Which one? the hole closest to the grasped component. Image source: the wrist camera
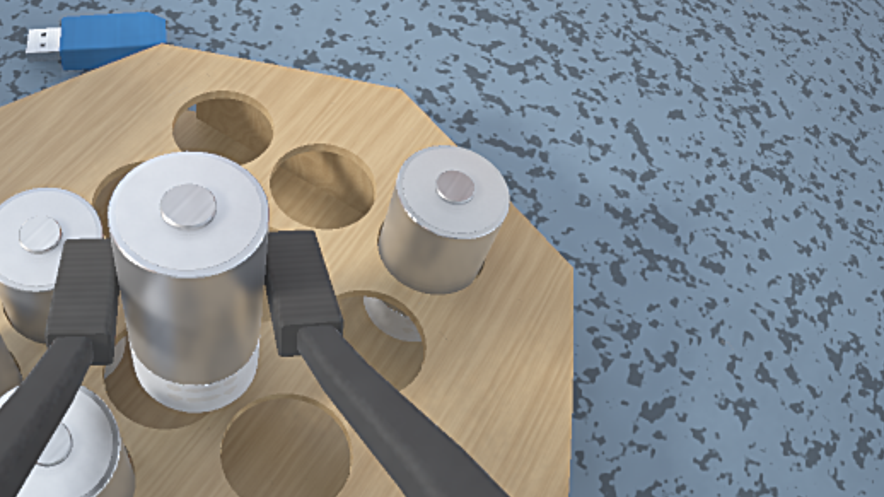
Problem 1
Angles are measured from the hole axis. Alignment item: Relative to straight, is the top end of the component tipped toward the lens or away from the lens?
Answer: The top end is tipped 3° away from the lens.
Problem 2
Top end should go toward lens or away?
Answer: toward
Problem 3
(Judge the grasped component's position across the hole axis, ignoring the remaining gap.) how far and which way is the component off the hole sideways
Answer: 6.7 mm right
